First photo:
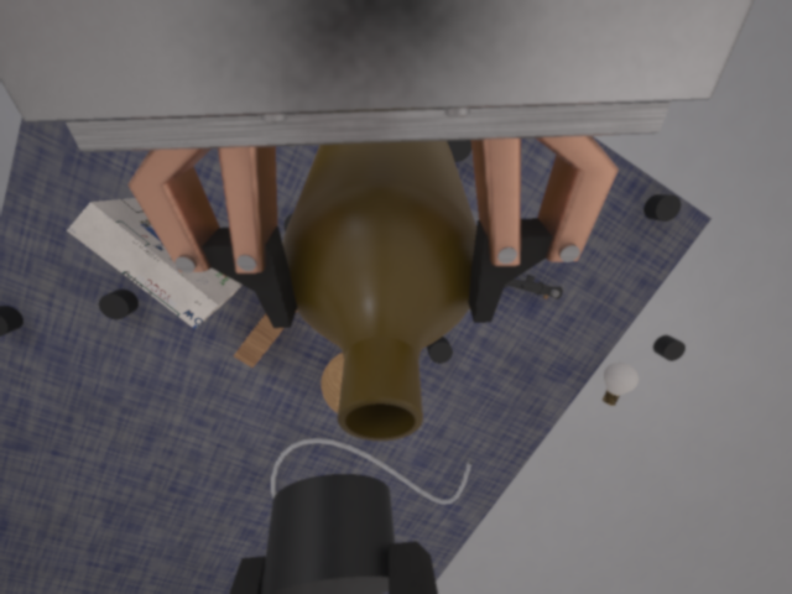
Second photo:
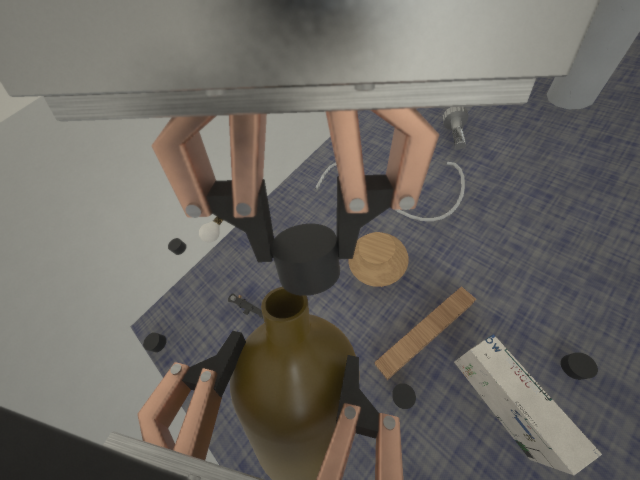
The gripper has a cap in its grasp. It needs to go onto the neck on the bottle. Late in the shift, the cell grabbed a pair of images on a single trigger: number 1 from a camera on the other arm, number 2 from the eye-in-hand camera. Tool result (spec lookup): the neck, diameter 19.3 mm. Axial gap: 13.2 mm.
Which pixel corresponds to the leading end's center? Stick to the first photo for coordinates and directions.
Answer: x=333, y=496

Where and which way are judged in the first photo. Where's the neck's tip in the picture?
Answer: x=380, y=422

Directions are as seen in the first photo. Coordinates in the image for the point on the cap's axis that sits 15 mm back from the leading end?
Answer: x=332, y=589

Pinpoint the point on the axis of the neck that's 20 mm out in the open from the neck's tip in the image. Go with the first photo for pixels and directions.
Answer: x=378, y=525

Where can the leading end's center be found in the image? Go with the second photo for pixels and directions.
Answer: x=309, y=273

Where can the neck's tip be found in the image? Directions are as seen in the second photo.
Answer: x=284, y=302

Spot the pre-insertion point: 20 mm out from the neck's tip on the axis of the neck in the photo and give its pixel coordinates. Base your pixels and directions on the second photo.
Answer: x=279, y=266

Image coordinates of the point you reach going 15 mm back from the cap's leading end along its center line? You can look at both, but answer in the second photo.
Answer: x=303, y=242

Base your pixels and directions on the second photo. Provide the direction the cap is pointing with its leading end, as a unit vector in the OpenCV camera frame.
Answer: [0.13, 0.81, 0.57]

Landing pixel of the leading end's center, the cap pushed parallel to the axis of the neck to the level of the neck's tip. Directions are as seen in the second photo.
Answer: x=311, y=296

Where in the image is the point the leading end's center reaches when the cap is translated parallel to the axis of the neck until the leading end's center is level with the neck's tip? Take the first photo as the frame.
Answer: x=339, y=435

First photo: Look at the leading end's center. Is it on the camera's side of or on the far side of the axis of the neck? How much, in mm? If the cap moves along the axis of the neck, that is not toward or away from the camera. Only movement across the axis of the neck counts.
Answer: Far side, 7 mm

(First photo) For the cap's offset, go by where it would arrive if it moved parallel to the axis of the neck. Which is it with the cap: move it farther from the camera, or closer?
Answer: Move it closer to the camera, 7 mm.

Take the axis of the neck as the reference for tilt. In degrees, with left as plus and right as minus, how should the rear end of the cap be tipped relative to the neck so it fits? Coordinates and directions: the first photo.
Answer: +6°

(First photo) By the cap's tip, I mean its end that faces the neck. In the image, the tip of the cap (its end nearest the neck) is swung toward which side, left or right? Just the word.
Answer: left

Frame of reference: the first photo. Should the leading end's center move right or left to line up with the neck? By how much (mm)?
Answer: Right, 9 mm

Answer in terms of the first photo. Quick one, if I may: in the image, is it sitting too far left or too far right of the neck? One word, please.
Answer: left

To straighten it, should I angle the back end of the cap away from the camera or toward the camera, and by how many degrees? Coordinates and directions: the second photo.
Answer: Toward the camera, 3 degrees

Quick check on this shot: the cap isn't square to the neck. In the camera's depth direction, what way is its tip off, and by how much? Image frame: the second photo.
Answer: Toward the camera, 3°
